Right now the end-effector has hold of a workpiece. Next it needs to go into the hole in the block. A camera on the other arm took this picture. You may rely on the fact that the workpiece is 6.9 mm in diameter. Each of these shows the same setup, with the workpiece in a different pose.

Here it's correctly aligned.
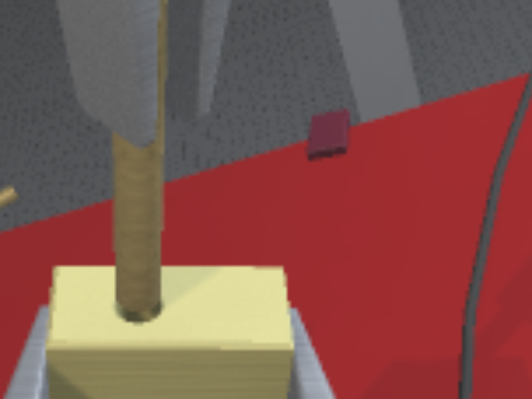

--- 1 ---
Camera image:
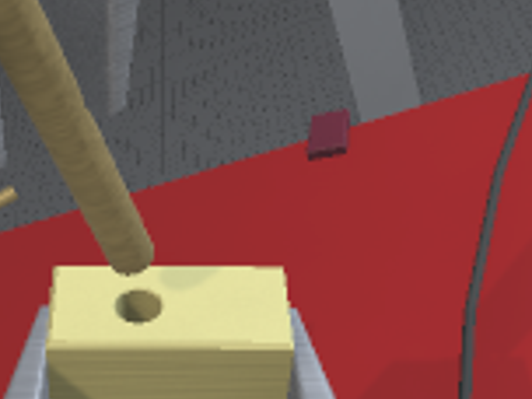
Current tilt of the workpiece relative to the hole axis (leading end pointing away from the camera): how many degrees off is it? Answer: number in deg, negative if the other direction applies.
+14
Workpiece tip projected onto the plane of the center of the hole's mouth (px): [132, 309]

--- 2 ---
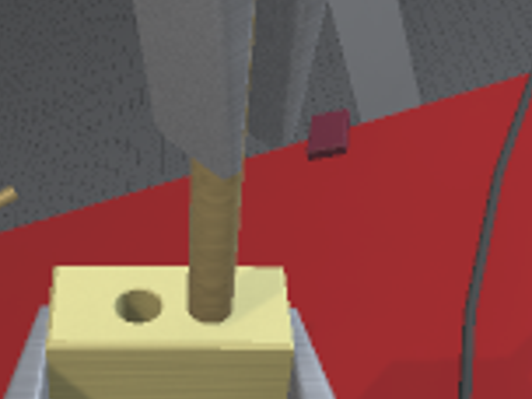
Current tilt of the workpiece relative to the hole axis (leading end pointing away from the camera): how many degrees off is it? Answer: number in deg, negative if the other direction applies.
+5
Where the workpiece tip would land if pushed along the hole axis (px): [209, 316]

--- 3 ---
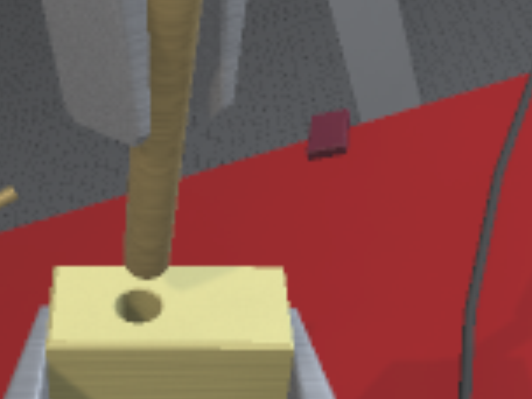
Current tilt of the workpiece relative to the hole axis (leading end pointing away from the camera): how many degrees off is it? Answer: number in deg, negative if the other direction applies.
+14
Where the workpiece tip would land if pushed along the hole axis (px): [146, 299]
